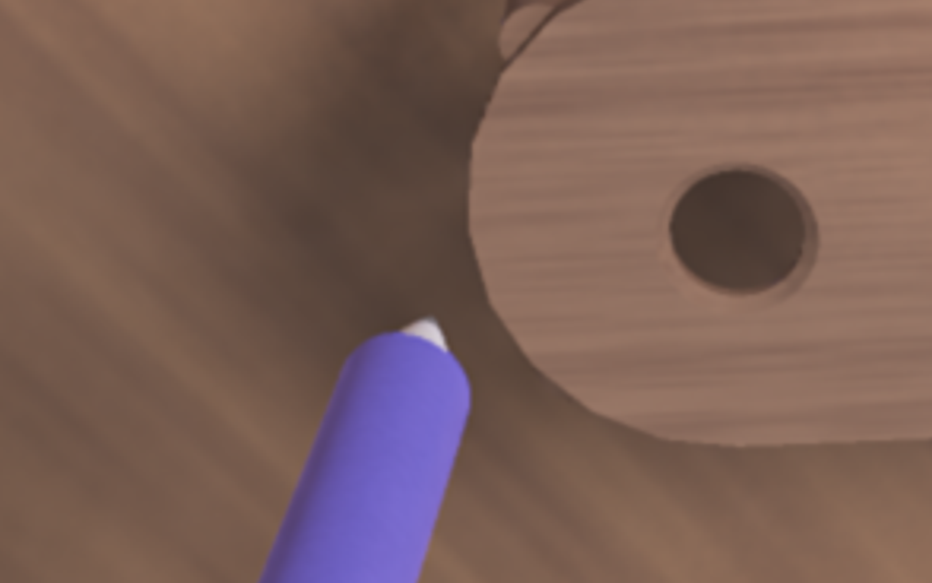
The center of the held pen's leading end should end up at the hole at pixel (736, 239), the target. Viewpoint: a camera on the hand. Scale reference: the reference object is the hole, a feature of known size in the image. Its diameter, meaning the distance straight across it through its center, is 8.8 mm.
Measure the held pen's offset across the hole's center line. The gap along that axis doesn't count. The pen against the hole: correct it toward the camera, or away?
toward the camera

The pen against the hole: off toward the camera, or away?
away

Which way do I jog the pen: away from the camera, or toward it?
toward

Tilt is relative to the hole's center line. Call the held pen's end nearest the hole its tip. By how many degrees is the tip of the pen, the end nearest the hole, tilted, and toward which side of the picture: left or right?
3° to the right

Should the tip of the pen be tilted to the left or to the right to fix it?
The tip should be tilted to the left.

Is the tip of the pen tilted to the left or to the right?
The tip is tilted to the right.

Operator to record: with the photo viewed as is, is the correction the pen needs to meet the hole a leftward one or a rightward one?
Rightward

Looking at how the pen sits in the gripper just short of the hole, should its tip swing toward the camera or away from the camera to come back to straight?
Its tip should swing 4° toward the camera.

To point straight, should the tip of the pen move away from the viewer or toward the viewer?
toward

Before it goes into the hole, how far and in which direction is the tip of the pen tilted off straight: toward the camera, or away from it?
4° away from the camera
